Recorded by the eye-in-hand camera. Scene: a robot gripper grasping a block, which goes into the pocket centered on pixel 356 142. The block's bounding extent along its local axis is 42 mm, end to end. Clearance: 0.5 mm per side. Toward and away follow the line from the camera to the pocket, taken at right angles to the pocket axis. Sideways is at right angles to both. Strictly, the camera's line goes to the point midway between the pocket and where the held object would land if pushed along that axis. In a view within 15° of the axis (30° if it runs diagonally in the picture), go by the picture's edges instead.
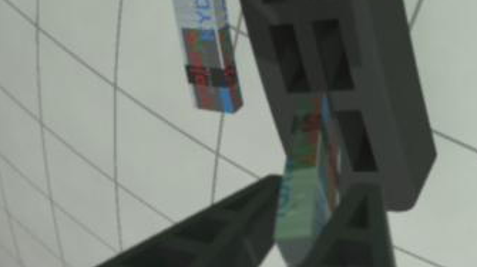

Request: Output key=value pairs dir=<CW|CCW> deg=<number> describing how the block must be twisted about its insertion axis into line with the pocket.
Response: dir=CCW deg=5
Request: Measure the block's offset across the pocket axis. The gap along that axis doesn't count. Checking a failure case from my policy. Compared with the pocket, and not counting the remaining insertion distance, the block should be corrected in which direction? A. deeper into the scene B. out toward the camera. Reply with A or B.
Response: A
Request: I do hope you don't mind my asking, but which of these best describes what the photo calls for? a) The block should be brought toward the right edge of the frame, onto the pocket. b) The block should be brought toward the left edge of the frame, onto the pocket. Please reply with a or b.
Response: a
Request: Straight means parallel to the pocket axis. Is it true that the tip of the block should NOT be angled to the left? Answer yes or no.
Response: yes
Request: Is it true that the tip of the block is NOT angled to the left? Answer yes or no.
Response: no
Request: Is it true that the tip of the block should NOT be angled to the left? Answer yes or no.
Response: yes
